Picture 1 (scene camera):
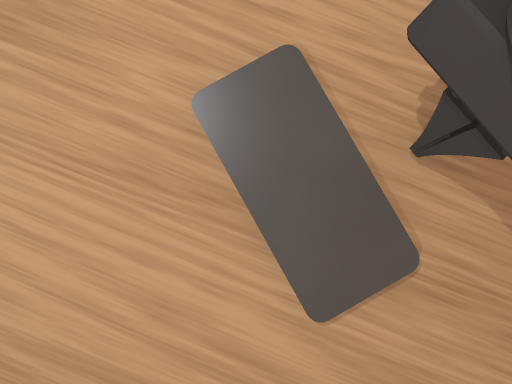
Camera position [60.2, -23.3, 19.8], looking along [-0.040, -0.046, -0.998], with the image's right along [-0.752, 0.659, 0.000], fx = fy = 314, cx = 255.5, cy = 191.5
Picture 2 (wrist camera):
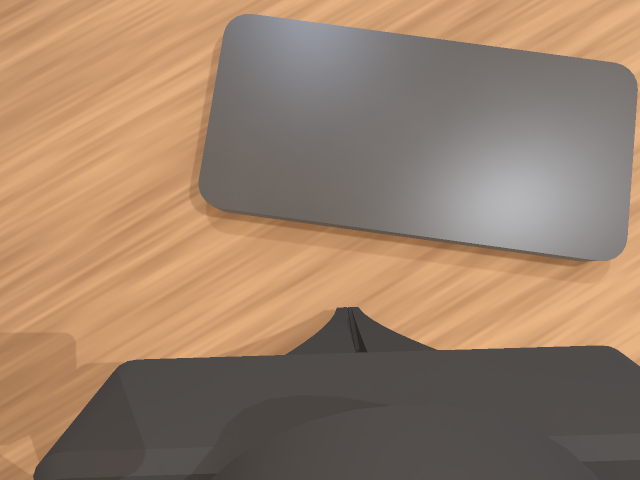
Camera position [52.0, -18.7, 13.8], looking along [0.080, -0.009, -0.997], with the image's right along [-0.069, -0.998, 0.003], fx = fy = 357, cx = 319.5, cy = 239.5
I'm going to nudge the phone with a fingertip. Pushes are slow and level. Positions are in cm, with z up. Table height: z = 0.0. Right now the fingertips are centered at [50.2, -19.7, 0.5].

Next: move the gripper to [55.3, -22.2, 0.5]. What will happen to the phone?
It slides along with almost no turn.

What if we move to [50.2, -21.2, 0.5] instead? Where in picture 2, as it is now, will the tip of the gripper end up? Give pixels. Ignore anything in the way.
[388, 312]

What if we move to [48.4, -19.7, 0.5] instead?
[351, 365]
